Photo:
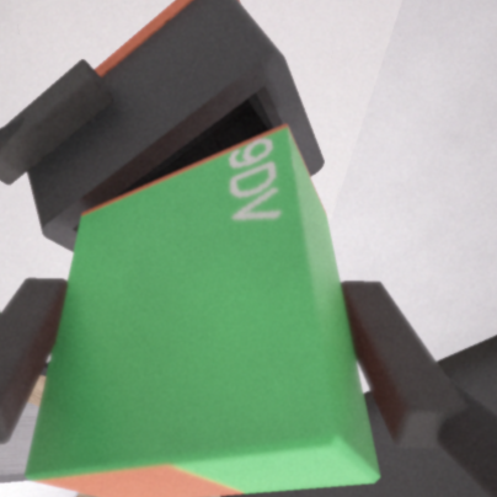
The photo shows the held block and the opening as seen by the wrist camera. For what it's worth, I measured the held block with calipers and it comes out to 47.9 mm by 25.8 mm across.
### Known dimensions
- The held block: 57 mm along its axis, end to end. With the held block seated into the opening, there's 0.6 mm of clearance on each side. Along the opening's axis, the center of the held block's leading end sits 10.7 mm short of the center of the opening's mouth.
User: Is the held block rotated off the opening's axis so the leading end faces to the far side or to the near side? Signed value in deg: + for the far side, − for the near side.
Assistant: +10
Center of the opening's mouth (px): (194, 196)
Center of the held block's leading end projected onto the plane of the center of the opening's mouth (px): (187, 178)
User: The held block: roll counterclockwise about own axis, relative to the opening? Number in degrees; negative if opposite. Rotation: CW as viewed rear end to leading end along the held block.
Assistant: 0
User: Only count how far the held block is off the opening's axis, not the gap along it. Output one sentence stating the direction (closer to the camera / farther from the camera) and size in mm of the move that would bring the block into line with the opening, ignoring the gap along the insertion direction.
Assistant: Move it 7.0 mm farther from the camera.
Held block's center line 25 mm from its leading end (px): (203, 305)
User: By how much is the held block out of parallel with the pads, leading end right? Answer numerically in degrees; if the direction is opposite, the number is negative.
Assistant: 0
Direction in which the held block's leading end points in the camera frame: [0.01, -0.83, 0.55]
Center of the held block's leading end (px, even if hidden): (204, 210)
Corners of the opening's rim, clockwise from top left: (83, 228), (259, 97), (295, 167), (147, 267)
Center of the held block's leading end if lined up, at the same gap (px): (210, 227)
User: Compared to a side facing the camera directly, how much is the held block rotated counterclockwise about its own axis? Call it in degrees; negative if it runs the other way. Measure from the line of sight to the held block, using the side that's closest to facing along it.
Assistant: +29
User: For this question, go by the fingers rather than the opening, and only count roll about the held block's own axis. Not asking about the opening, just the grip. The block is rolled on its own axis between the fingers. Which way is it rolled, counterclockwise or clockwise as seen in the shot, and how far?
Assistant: Counterclockwise, 29°
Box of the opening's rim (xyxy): [83, 97, 295, 267]
